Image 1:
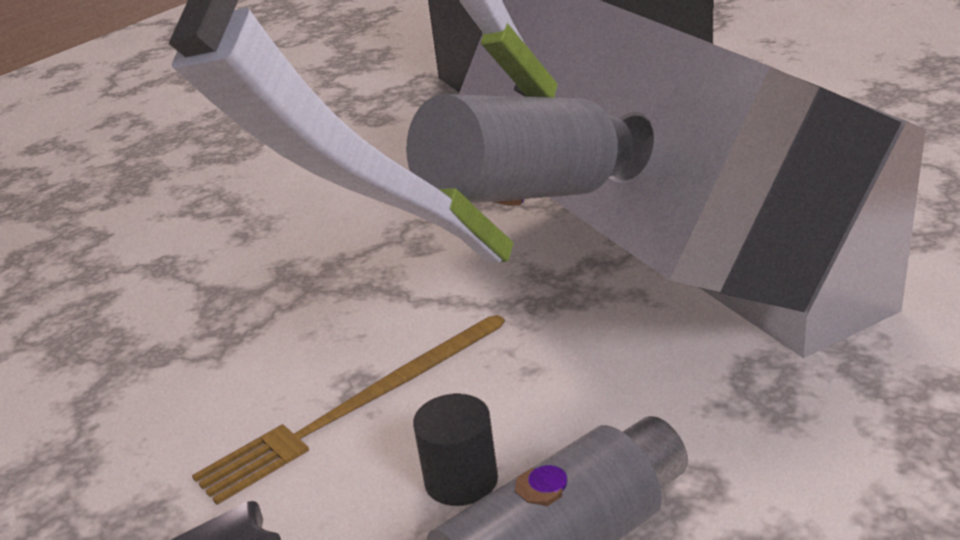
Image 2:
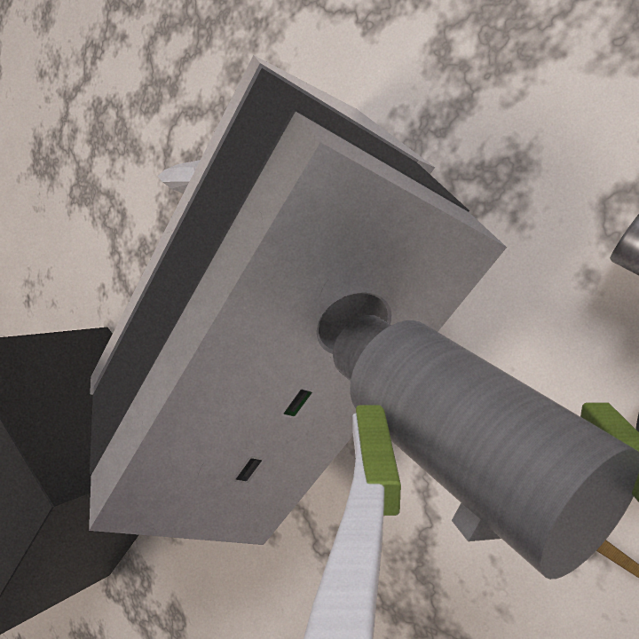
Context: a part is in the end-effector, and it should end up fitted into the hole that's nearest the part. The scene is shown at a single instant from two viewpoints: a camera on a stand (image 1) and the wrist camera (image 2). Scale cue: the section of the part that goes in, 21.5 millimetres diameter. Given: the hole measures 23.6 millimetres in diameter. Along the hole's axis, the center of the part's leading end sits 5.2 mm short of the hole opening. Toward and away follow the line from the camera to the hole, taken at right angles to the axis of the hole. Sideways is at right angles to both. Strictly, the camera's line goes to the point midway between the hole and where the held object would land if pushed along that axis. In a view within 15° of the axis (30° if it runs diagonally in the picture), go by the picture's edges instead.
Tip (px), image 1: x=609, y=146
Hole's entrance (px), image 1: x=627, y=147
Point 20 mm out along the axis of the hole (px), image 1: x=585, y=133
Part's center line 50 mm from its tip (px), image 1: x=516, y=148
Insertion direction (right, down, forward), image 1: [0.80, 0.16, 0.58]
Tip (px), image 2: x=359, y=344
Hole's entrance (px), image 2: x=354, y=325
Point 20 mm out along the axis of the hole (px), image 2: x=376, y=366
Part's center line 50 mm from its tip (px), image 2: x=476, y=429
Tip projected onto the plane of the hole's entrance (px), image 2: x=354, y=334
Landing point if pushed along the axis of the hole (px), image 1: x=619, y=149

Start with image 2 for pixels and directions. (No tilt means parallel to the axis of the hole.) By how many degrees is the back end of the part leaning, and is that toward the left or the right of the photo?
18.5°, toward the right.

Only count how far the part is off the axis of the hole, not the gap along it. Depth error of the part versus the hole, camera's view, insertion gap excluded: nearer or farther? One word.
farther

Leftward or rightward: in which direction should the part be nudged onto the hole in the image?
Rightward

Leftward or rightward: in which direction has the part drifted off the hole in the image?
Leftward

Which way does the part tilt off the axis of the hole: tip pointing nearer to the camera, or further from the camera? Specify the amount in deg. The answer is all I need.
Further, 1.4°
